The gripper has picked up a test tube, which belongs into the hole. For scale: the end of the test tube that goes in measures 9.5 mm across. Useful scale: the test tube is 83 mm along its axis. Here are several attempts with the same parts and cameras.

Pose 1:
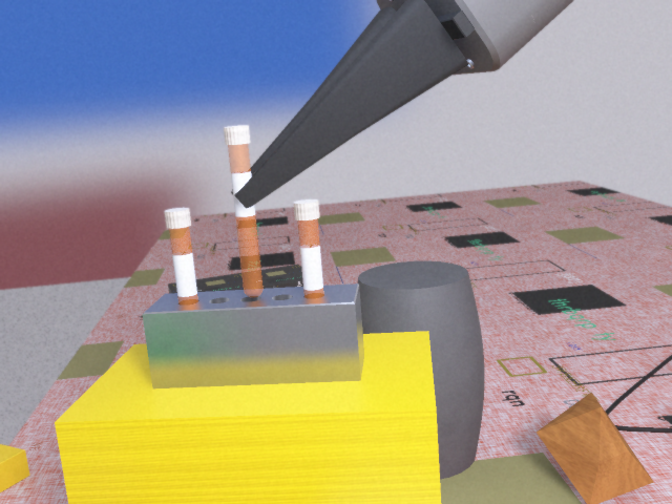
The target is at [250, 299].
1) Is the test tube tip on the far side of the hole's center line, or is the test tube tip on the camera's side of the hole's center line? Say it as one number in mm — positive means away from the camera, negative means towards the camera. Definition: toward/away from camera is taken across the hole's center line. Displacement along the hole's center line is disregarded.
1.7
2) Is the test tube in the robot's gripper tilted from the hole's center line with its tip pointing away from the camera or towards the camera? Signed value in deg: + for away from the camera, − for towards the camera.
0
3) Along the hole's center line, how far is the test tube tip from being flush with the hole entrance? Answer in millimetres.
0.2 mm

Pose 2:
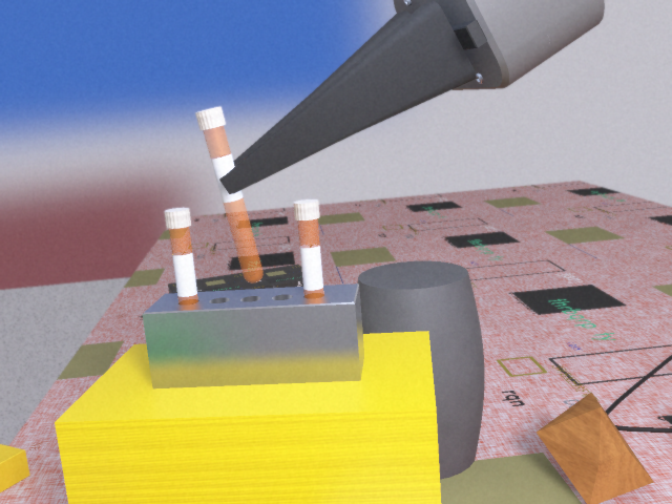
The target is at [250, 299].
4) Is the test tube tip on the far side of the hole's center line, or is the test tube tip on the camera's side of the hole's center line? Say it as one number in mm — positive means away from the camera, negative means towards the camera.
-7.4
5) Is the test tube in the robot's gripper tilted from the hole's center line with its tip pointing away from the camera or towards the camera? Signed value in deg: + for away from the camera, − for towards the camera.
1
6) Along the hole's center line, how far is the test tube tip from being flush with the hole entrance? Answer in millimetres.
10.0 mm

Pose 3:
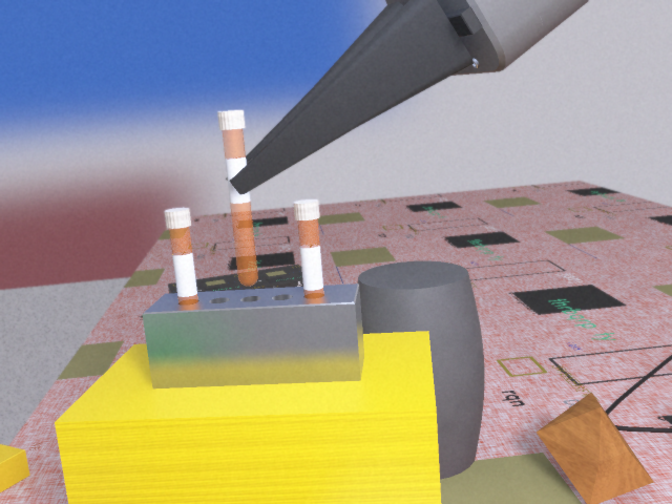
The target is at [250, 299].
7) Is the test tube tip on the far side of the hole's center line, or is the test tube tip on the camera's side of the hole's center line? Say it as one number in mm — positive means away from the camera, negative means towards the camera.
-2.6
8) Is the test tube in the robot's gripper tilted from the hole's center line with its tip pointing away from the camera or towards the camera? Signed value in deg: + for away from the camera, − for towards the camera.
0
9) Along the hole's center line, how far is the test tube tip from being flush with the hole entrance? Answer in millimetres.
7.4 mm

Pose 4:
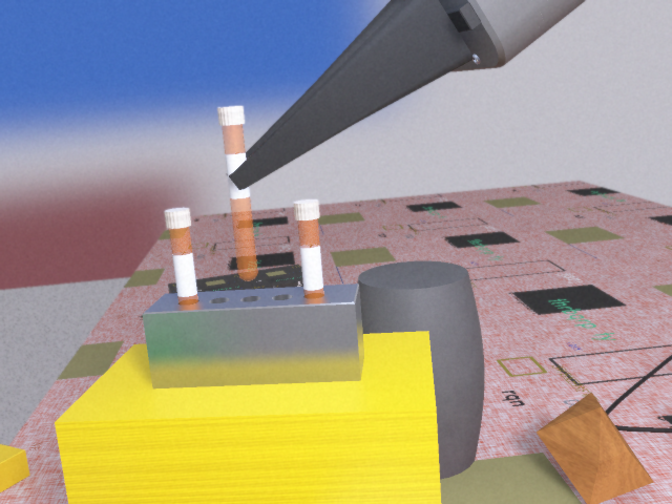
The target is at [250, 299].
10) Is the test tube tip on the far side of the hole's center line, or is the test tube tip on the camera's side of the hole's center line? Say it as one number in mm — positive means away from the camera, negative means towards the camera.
0.0
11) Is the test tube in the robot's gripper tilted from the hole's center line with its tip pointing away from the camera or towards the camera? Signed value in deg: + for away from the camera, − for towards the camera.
0
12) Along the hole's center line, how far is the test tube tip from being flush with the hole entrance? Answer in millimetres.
9.3 mm
